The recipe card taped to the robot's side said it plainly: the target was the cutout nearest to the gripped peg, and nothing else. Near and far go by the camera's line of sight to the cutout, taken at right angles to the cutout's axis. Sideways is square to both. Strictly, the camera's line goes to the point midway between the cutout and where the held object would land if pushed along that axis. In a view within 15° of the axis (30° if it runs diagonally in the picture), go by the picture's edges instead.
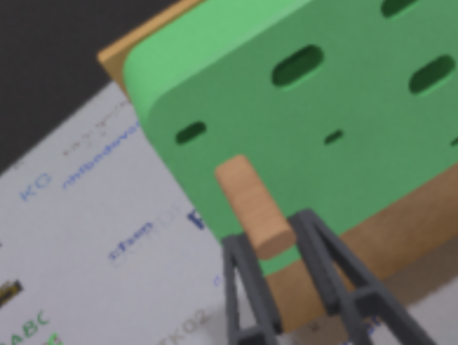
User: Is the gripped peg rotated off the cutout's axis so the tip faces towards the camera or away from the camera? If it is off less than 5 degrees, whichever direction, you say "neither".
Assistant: away
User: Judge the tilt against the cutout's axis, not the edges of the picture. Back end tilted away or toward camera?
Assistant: toward
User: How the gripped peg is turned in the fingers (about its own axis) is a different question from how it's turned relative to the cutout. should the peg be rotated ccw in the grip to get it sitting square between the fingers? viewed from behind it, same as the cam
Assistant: no
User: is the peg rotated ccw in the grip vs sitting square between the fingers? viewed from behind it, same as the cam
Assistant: yes
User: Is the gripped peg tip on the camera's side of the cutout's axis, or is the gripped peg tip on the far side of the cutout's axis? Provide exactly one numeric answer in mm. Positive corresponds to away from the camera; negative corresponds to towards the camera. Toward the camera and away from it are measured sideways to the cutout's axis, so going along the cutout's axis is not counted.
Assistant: -2.3
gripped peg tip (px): (231, 168)
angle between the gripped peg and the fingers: 10.5 degrees
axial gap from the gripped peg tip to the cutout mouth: 20.9 mm
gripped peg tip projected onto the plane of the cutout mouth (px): (206, 116)
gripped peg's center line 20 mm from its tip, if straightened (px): (260, 228)
